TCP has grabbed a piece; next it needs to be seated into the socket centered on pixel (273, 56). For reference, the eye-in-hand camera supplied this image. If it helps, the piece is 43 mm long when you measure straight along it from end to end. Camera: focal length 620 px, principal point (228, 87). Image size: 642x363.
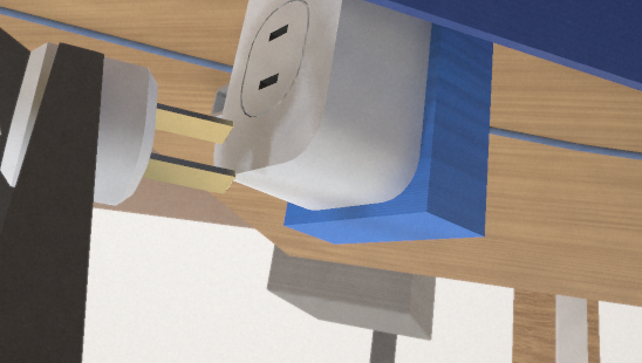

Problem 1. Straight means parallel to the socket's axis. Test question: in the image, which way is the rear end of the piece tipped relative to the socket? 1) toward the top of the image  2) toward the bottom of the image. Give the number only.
2
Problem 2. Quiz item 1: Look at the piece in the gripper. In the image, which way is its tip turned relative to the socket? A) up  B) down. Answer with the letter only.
A
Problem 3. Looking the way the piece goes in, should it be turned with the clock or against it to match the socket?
With it
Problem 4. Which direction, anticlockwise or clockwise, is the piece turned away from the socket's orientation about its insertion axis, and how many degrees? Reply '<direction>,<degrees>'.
anticlockwise,23
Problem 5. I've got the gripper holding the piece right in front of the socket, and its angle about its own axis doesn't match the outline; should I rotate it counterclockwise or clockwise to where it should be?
Rotate it 23° clockwise.
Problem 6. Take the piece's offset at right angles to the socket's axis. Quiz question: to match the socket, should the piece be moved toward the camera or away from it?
Away from it
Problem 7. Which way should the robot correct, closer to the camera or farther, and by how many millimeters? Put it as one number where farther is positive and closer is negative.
+11.6 mm
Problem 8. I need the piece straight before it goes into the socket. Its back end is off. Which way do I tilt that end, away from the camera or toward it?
Toward the camera.
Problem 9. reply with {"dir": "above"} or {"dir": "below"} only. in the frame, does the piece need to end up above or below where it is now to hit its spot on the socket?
{"dir": "above"}
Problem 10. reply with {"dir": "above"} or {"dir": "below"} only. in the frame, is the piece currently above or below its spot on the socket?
{"dir": "below"}
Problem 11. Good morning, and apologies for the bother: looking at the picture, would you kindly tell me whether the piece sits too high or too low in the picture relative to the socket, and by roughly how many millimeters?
Too low, by 23.6 mm
